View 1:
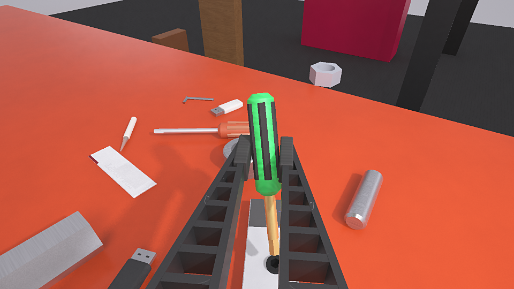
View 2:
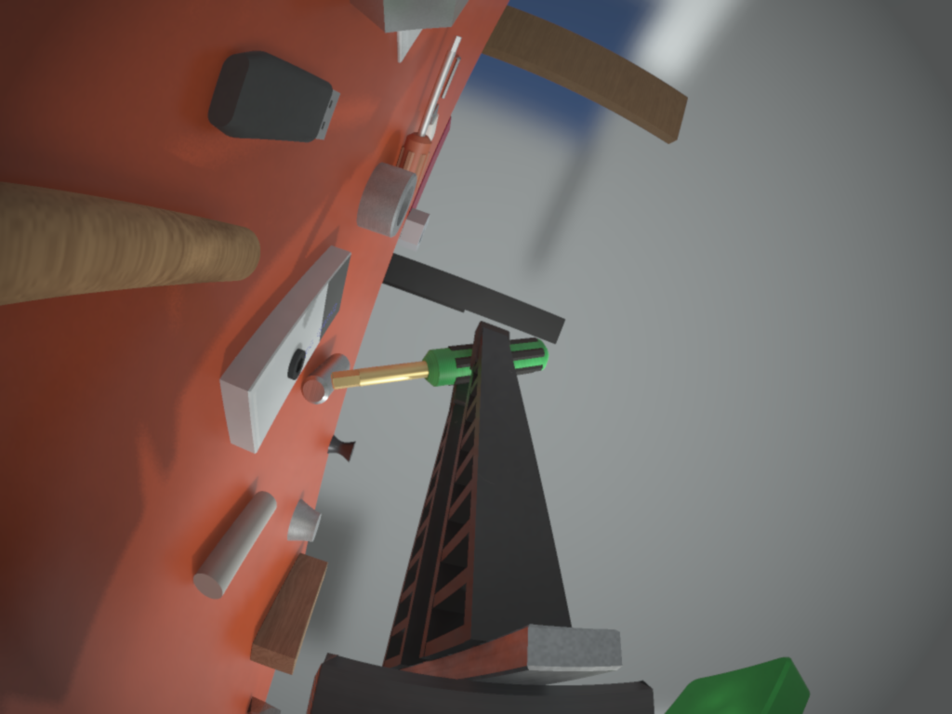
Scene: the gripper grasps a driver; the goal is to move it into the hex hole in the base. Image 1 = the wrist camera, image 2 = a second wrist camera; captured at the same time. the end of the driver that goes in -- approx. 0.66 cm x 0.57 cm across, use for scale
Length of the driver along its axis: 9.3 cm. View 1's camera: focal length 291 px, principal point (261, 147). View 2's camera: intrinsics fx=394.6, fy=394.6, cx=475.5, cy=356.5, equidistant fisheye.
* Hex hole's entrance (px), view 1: (275, 263)
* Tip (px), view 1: (274, 253)
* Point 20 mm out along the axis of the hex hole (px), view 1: (276, 244)
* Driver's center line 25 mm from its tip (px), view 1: (270, 212)
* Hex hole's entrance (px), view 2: (299, 365)
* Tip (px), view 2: (332, 380)
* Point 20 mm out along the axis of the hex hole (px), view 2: (348, 383)
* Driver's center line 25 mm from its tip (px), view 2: (397, 372)
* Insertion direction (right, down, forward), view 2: [-0.93, -0.33, -0.17]
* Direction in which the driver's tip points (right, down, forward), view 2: [-0.89, 0.11, -0.45]
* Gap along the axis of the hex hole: 14 mm
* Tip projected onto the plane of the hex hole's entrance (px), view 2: (297, 367)
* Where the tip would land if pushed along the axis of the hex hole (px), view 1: (274, 266)
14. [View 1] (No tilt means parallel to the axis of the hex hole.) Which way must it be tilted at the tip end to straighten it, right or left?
left
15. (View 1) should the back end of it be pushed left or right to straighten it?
right
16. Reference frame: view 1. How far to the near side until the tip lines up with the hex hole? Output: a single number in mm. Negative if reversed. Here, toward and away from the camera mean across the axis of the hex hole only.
-2
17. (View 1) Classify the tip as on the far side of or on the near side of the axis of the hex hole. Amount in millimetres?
2 mm to the near side
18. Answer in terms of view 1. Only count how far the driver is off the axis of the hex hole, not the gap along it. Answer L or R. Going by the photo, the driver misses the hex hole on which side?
L
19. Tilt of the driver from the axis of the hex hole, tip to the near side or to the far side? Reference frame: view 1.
Near side
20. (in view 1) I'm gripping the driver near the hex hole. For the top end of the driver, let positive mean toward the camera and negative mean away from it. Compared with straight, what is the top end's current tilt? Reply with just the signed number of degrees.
-30
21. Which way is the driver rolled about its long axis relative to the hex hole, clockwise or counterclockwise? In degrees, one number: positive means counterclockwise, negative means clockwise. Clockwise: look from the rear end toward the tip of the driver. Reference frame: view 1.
-2
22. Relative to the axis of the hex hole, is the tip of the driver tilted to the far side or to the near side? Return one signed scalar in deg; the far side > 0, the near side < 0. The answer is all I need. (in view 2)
-15
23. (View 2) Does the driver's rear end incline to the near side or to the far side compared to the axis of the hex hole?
Far side
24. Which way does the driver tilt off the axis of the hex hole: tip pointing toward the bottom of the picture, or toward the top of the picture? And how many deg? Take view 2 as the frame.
27° down
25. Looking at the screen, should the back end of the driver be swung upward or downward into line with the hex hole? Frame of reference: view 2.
downward
